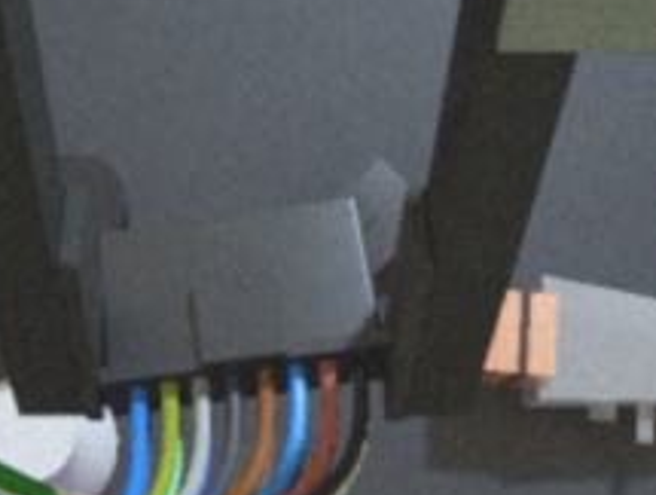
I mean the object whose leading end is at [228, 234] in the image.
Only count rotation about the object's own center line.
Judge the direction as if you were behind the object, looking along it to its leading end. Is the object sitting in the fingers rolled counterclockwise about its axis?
Yes
